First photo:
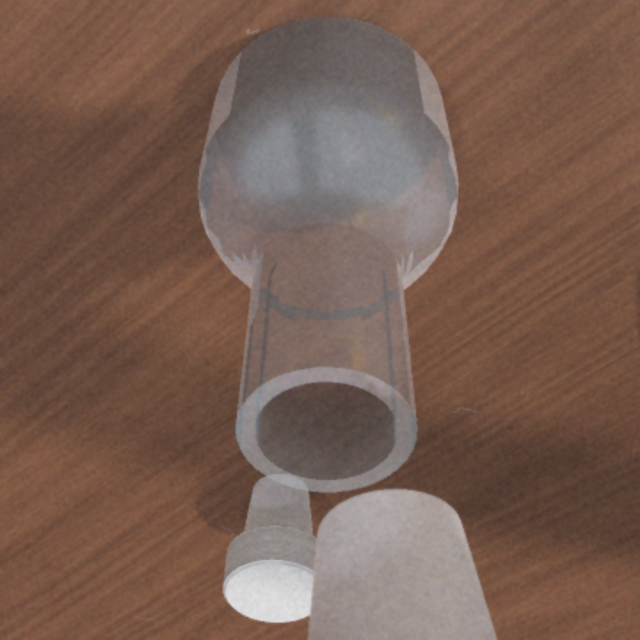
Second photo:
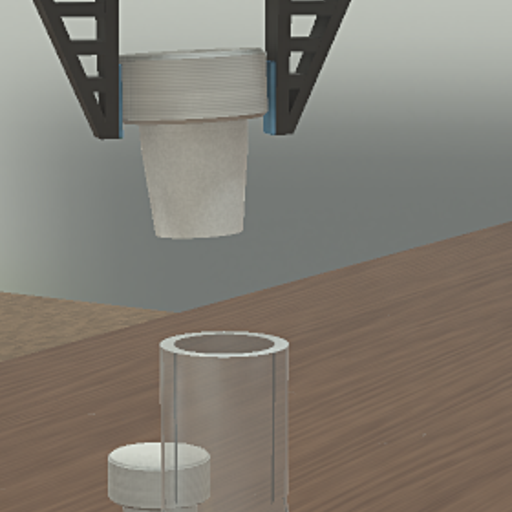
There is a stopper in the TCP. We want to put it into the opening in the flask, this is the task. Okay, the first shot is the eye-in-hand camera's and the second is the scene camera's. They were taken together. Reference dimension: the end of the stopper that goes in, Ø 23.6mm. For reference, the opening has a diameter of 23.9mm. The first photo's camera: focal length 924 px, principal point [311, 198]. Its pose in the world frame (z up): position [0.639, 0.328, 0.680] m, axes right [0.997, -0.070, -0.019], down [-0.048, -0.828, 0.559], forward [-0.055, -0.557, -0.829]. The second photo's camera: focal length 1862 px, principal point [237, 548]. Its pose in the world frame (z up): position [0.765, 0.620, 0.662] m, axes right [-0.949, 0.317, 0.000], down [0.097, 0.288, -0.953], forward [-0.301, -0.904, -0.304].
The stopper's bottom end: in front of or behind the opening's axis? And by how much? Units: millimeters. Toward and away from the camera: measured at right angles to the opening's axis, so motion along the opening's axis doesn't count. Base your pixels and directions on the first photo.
11.3 mm in front
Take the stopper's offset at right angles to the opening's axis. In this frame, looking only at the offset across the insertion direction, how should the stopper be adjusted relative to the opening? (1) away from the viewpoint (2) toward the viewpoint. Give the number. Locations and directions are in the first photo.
1
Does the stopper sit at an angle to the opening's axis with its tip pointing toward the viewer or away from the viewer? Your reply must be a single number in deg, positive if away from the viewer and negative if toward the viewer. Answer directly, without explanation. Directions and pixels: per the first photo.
-2
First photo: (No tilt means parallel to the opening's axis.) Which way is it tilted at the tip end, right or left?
left
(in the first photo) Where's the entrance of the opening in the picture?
[326, 433]
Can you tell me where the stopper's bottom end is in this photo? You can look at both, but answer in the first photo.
[389, 534]
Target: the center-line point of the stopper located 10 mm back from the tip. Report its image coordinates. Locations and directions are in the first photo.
[396, 604]
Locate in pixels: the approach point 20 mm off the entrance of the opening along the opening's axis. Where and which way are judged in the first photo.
[325, 536]
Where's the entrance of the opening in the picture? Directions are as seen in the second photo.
[224, 343]
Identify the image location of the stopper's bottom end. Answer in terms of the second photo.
[199, 232]
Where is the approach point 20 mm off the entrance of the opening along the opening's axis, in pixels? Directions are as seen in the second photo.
[224, 258]
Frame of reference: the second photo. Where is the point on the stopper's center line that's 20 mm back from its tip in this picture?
[194, 141]
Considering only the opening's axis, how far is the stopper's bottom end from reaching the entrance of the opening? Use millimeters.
27.9 mm
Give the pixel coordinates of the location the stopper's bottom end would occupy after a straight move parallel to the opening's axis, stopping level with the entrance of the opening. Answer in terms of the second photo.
[200, 355]
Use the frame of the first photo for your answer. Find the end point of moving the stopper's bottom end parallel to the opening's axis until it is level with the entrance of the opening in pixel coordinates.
[380, 383]
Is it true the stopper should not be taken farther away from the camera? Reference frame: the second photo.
No
